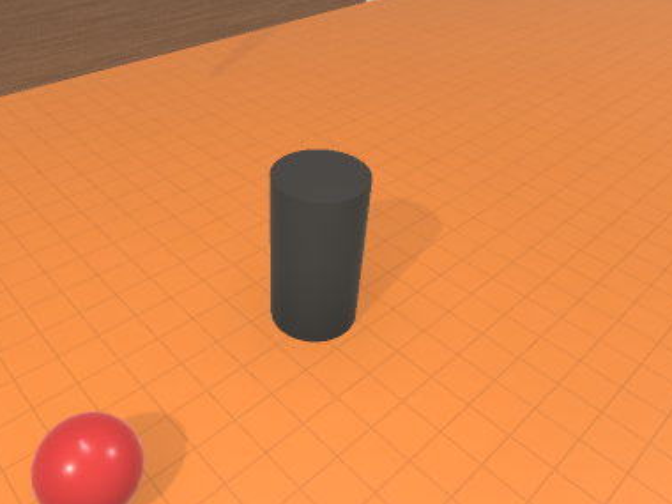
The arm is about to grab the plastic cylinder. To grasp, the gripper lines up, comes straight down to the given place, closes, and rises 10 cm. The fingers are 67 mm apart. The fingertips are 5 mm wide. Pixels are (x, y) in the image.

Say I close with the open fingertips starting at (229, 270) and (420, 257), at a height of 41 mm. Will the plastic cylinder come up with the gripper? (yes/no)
no
